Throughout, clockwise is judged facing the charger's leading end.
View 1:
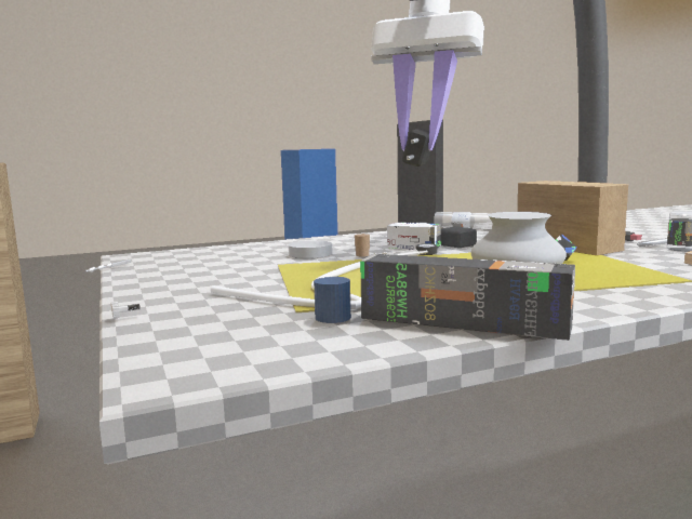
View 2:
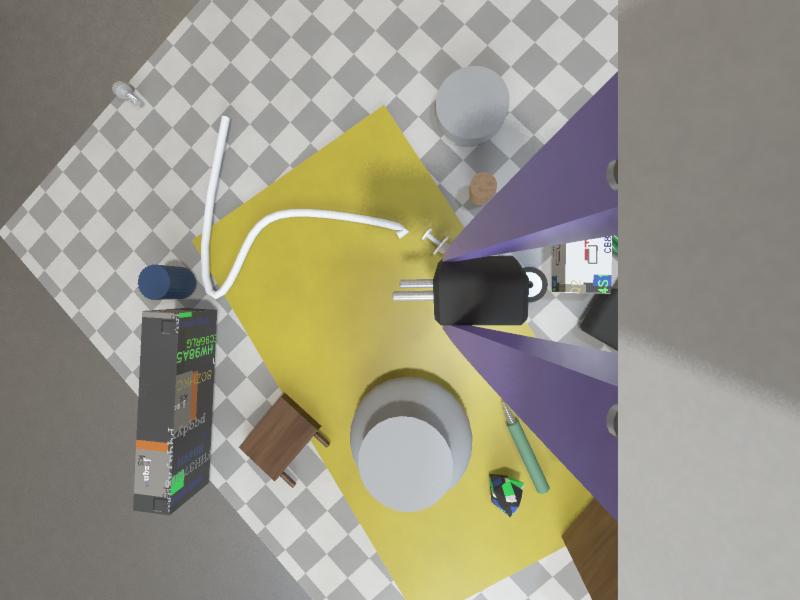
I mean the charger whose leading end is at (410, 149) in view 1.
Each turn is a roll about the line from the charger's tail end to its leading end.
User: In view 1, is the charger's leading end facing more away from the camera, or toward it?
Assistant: toward

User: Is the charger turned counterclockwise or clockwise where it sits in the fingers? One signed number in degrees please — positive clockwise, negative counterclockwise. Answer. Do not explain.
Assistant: 18
